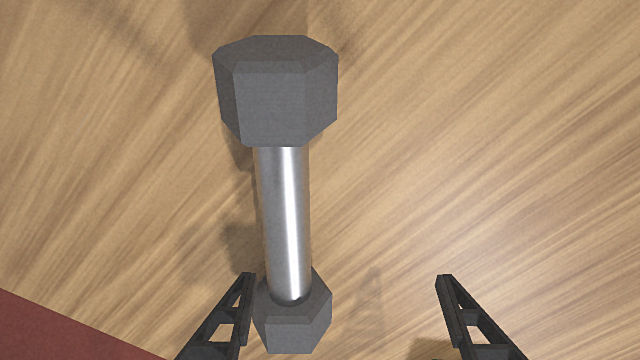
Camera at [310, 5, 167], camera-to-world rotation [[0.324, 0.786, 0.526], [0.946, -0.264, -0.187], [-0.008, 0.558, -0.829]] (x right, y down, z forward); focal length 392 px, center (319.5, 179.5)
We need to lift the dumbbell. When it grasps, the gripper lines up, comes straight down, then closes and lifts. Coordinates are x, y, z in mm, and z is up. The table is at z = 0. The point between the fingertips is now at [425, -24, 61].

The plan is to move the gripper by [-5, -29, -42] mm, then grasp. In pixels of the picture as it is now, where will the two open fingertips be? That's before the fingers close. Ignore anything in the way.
[211, 217] and [354, 218]

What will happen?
It's held firmly, and lifts cleanly.
